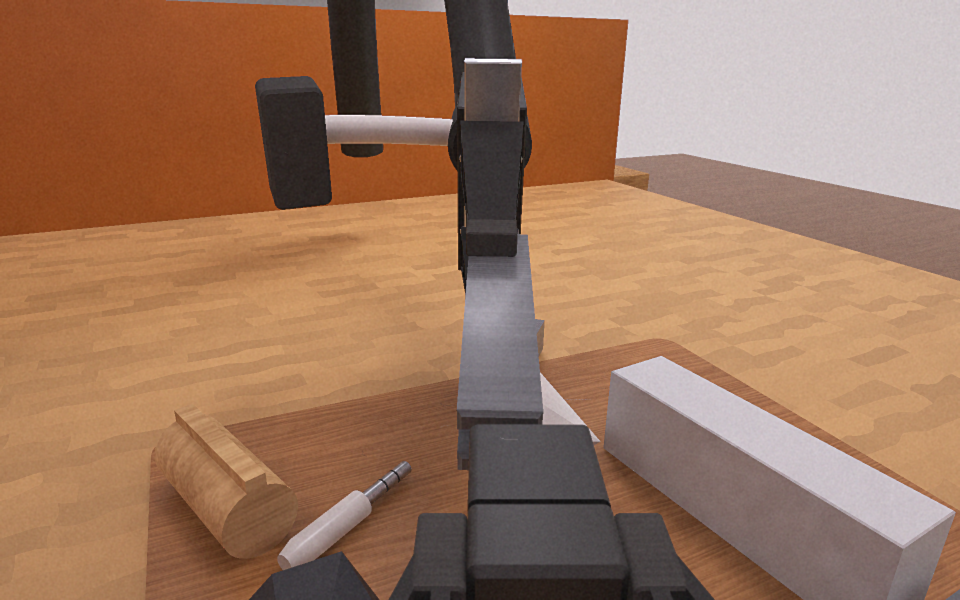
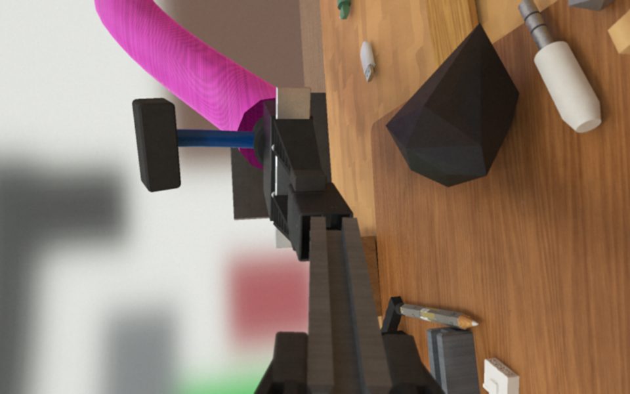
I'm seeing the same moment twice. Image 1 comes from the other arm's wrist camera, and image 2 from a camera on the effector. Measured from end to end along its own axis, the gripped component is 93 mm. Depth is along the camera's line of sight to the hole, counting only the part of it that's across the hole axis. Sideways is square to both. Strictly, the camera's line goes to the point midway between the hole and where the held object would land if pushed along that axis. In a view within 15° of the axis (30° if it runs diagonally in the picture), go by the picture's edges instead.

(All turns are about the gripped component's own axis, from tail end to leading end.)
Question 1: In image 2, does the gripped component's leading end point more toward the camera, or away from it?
Away

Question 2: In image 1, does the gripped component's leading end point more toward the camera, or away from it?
Toward
